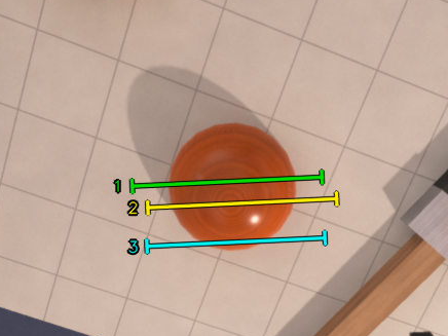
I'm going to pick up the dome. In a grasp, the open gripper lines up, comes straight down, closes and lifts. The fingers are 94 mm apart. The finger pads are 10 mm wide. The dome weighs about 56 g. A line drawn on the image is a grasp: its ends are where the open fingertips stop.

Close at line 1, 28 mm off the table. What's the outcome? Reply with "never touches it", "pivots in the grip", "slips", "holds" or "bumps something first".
slips
